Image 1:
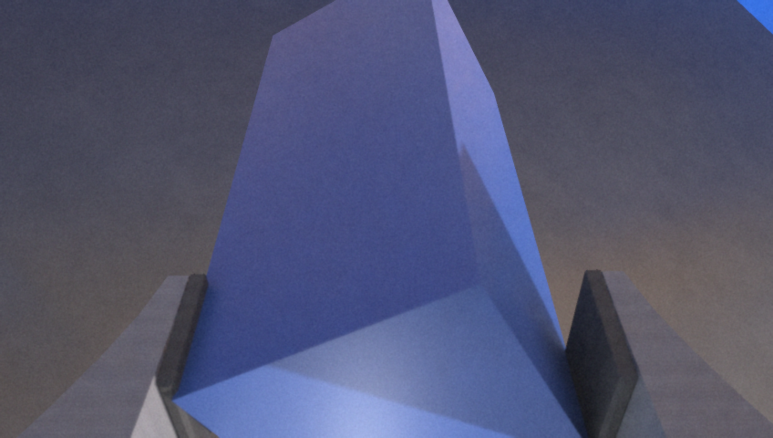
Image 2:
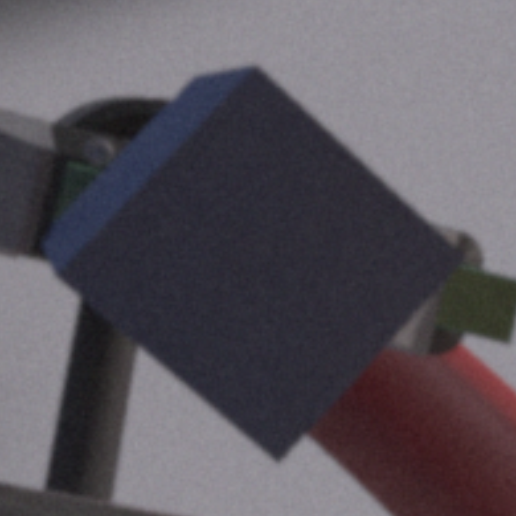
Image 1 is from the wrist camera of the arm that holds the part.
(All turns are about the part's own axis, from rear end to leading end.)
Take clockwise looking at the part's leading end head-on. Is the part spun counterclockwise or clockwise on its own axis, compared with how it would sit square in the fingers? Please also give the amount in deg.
clockwise, 28°

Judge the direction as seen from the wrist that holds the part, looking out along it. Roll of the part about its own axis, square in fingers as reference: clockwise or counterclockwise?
counterclockwise

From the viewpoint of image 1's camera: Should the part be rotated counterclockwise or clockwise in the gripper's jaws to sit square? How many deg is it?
clockwise, 28°
